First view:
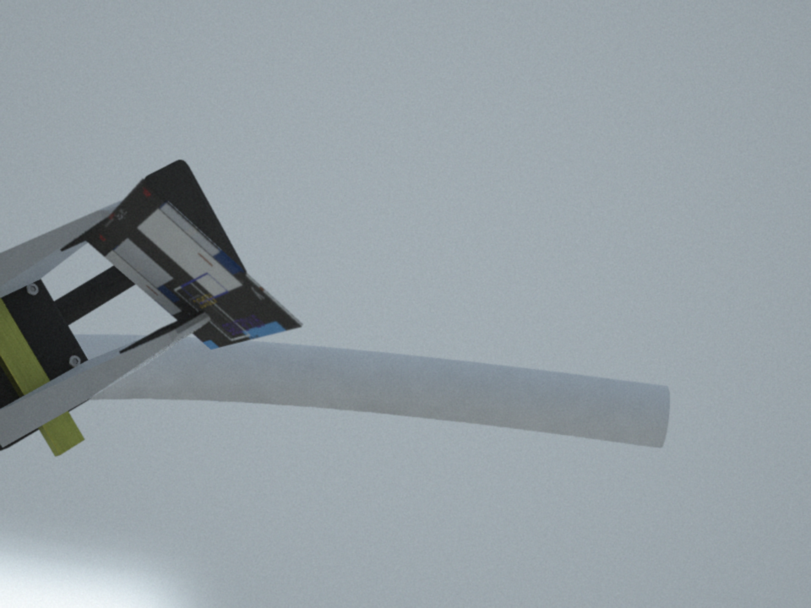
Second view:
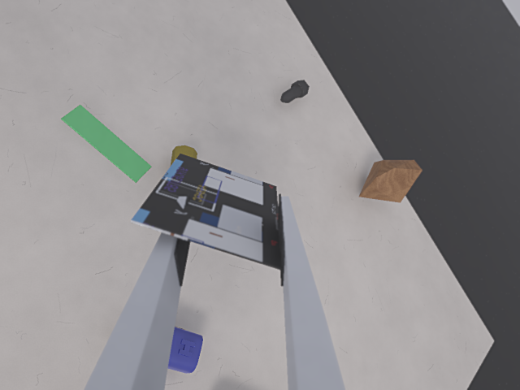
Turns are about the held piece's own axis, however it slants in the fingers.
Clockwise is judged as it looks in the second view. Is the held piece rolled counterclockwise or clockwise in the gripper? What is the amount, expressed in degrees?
20 degrees clockwise
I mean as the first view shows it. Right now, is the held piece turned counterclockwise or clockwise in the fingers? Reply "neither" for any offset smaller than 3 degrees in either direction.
Counterclockwise
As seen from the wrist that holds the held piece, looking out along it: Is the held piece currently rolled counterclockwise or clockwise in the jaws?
Clockwise
